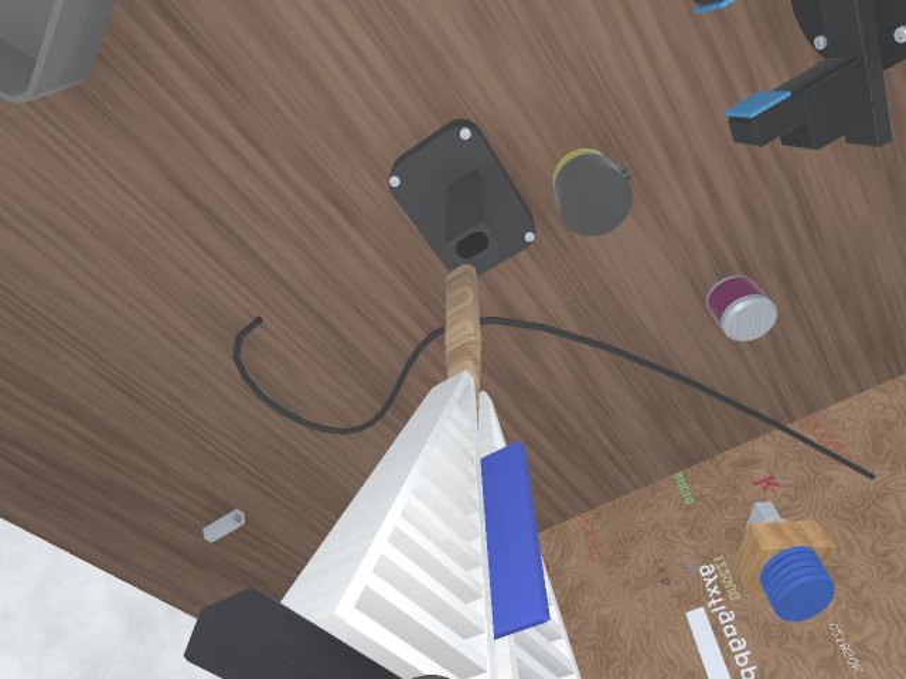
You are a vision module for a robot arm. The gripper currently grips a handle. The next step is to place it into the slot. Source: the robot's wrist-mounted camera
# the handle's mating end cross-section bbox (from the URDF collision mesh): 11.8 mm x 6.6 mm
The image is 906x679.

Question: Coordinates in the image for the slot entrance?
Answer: [472, 245]

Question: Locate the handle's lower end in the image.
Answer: [461, 271]

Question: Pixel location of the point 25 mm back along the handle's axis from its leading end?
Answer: [462, 306]

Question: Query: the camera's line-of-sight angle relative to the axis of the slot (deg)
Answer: 25

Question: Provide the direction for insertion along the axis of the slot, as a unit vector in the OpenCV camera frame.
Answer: [0.00, -0.57, 0.82]

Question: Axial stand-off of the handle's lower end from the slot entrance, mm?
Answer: 15.4 mm

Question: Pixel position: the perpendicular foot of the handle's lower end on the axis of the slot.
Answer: [473, 263]

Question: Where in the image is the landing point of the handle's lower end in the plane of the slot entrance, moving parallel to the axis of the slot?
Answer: [460, 252]

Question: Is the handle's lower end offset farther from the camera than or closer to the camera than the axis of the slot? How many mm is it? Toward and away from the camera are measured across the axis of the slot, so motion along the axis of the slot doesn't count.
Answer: 2.9 mm farther

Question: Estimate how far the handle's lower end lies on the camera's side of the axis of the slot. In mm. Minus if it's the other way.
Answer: -2.9

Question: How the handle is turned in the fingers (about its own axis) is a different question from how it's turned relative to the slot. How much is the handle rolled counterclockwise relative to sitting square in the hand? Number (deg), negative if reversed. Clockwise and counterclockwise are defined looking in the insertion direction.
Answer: 0

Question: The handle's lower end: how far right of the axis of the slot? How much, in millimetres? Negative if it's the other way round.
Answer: -4.7

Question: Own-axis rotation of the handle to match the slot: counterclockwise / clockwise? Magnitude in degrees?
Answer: 1 degree clockwise

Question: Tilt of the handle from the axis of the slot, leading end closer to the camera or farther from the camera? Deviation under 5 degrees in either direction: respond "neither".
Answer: neither
